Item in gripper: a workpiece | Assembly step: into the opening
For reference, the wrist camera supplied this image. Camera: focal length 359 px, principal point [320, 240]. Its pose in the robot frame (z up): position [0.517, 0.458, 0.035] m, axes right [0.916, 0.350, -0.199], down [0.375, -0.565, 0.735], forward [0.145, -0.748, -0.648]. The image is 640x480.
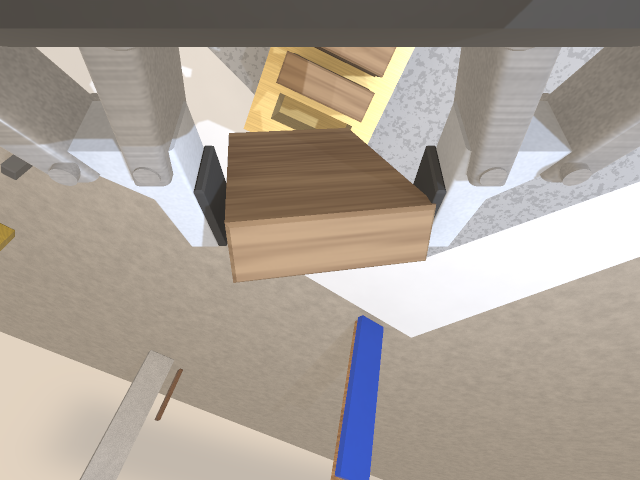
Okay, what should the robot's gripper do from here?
Tilt the workpiece's tail end 14° to the left and 5° toward the top of the picture, pivoting on its tip. Turn it 24° clockwise, as seen from its tail end. Shift the workpiece 3.6 mm to the right. Then slide it straight in.

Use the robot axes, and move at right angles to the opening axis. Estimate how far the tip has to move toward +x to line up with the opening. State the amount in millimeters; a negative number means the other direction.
3.5

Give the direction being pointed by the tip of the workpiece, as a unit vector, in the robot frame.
[-0.25, -0.42, -0.87]

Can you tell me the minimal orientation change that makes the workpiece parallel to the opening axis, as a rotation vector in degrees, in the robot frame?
[1, -13, 6]

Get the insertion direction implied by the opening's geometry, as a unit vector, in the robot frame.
[0.00, -0.42, -0.91]
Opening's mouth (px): [311, 122]
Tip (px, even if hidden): [290, 149]
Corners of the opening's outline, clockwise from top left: [280, 92], [352, 126], [341, 150], [270, 118]
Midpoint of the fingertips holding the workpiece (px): [320, 224]
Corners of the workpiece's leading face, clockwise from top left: [231, 134], [345, 129], [343, 162], [235, 168]
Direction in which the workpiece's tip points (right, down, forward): [-0.20, -0.50, 0.84]

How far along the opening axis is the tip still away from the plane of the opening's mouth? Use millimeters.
Unclear from nearly end-on: roughly 73 to 96 mm. A side view would settle it.
